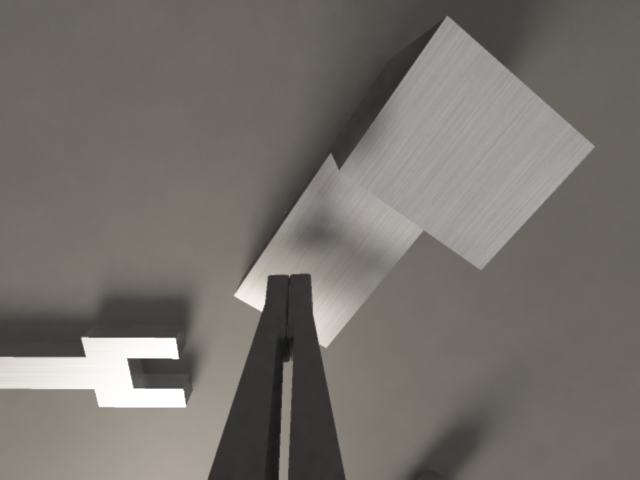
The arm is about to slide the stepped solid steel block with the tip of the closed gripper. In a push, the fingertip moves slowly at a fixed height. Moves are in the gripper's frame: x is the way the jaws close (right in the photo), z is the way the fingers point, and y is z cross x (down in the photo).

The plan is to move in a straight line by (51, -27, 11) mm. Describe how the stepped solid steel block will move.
It slides, and turns counterclockwise by about 20° (seen from above).
